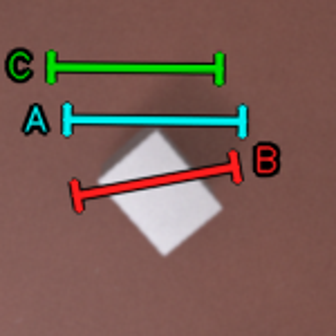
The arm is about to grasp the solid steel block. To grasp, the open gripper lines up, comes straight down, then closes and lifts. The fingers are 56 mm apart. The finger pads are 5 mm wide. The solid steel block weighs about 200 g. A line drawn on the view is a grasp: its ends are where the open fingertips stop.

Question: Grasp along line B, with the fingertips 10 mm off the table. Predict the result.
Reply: It's held firmly, and lifts cleanly.
